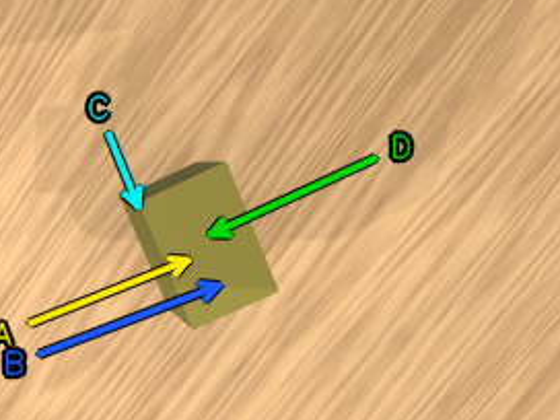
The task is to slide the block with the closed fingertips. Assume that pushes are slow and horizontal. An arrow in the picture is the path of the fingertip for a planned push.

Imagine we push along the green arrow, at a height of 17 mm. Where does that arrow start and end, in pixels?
From [374, 158] to [211, 234]

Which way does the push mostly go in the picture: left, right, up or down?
left

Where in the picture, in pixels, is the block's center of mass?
[194, 241]

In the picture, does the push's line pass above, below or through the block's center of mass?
Through it

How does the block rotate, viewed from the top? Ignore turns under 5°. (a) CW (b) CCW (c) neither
c
